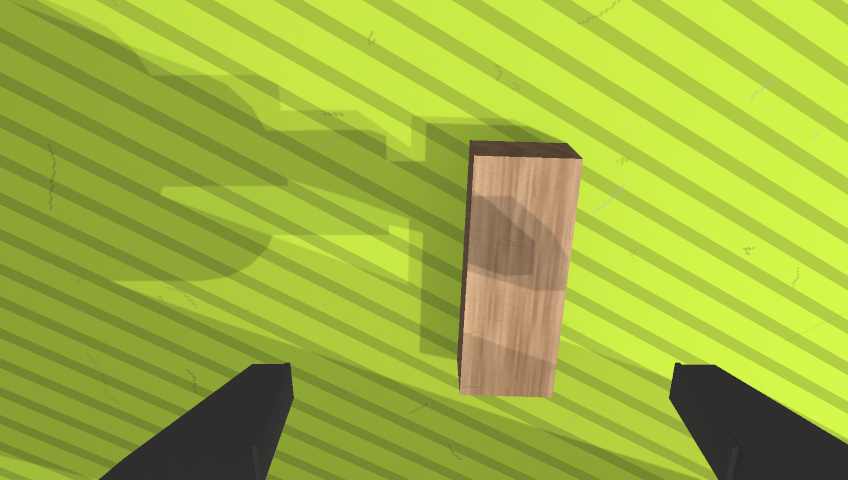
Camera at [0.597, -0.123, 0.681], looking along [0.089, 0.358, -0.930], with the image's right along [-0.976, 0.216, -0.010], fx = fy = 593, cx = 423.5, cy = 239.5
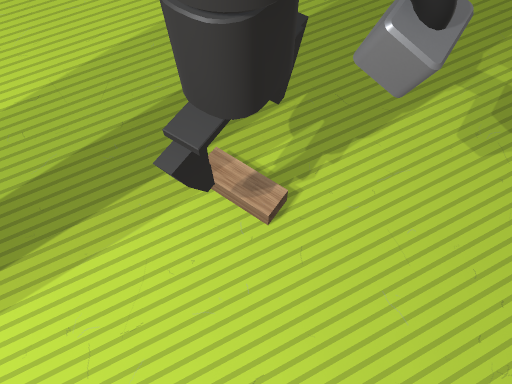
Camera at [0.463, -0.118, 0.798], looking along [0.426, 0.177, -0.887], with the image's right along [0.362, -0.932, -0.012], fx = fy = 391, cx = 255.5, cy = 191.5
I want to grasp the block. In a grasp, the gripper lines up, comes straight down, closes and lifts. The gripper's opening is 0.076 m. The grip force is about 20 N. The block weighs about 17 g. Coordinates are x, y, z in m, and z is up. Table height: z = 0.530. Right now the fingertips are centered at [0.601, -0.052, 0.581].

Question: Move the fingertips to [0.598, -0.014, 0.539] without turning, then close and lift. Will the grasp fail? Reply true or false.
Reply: true

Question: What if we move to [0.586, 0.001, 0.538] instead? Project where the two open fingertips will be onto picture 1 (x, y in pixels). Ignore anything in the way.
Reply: [426, 432] and [681, 432]

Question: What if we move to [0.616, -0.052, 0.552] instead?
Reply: [262, 321] and [568, 321]

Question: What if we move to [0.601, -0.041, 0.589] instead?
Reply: [300, 449] and [689, 449]

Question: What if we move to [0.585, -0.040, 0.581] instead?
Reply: [384, 414] and [755, 415]

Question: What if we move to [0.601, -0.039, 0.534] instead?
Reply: [342, 322] and [612, 322]

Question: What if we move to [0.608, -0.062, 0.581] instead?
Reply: [248, 345] and [636, 345]
